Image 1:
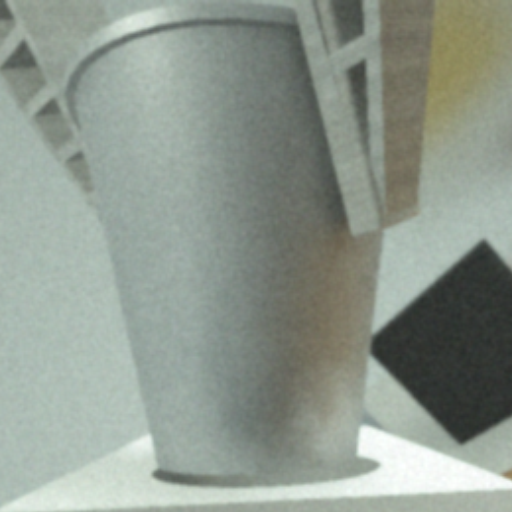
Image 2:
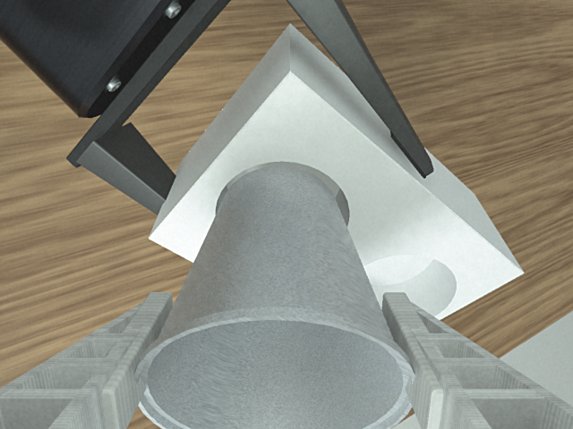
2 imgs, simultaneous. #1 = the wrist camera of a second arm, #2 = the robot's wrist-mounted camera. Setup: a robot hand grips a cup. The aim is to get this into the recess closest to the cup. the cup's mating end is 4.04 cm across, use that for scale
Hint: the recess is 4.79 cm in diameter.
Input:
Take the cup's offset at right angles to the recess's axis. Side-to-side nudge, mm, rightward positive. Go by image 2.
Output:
1.1 mm
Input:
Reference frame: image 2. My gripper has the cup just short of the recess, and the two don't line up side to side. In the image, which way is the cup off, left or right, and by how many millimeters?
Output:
Left, 1.1 mm
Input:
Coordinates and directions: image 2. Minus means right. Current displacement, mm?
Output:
1.1 mm
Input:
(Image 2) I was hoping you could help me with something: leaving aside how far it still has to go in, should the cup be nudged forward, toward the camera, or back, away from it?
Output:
back
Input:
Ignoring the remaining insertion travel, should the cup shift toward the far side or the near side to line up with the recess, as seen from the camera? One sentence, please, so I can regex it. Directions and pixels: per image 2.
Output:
It should shift toward the far side.
